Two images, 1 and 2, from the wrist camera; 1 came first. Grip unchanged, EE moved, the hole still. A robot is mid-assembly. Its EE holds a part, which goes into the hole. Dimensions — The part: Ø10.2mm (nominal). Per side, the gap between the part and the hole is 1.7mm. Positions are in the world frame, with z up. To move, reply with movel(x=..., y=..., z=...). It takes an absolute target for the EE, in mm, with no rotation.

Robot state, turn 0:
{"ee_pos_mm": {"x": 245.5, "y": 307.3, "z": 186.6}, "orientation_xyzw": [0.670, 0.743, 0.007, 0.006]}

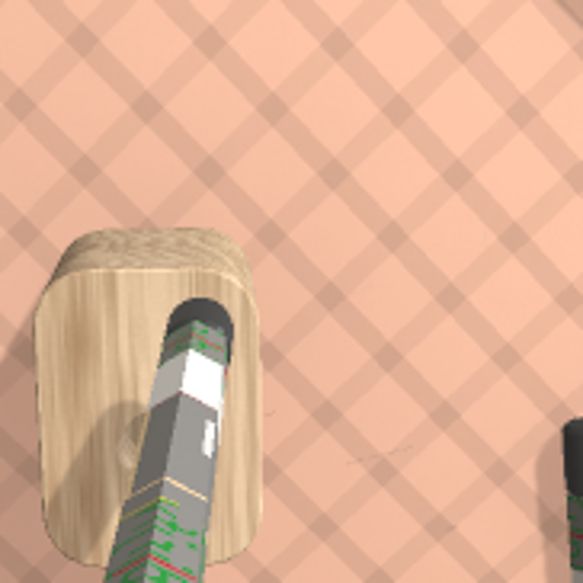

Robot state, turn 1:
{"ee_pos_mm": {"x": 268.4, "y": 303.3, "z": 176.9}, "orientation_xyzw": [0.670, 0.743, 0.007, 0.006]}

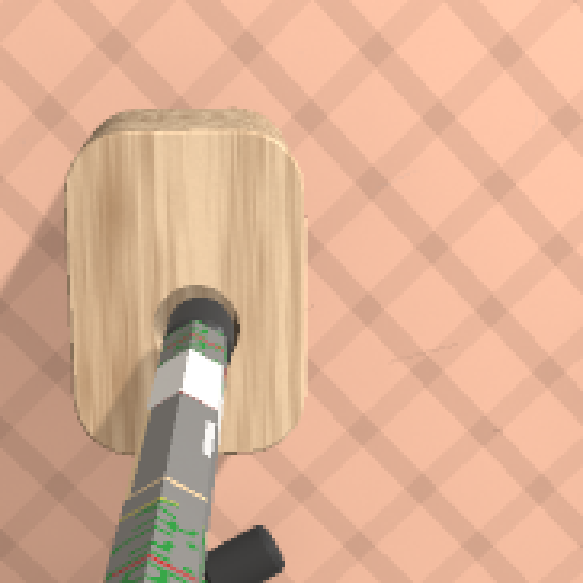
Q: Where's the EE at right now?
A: {"x": 268.4, "y": 303.3, "z": 176.9}
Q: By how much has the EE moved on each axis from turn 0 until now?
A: {"x": 22.9, "y": -4.0, "z": -9.7}
